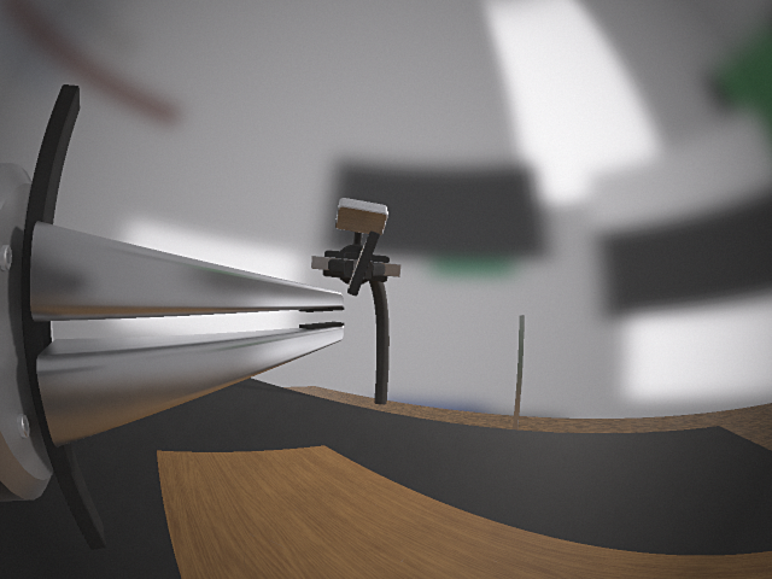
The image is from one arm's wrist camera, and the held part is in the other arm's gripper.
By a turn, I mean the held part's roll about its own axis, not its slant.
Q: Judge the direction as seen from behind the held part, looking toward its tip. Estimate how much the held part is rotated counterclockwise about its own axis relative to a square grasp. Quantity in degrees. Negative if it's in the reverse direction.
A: 15

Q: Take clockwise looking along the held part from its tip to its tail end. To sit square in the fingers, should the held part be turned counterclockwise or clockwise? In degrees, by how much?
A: counterclockwise, 15 degrees

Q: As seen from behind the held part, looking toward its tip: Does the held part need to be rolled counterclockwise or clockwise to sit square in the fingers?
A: clockwise

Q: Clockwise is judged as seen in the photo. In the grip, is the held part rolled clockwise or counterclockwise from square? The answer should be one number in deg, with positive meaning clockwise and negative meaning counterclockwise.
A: 15
